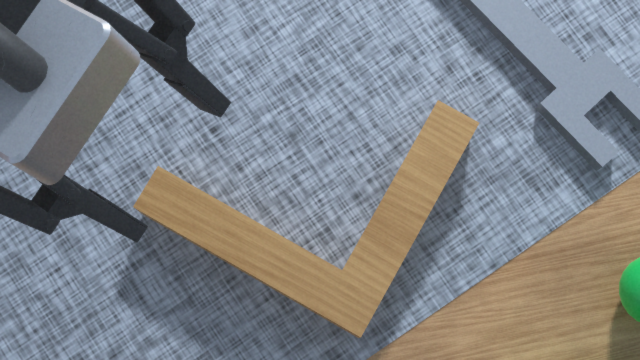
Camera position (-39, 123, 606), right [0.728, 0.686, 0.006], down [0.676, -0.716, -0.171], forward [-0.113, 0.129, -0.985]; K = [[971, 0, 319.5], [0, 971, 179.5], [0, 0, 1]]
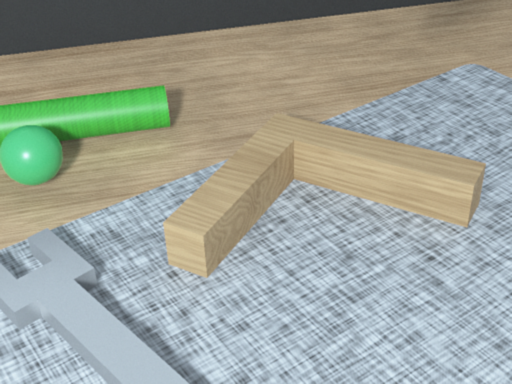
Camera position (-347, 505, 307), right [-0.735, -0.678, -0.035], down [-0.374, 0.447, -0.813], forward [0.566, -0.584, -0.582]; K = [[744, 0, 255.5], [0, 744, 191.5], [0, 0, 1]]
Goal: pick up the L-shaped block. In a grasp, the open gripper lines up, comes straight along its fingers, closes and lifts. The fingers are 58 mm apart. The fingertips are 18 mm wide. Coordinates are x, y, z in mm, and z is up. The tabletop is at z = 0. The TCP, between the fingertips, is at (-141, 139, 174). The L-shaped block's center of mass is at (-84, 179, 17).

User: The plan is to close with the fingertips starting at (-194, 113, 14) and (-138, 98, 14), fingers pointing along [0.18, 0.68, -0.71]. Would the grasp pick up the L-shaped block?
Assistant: No
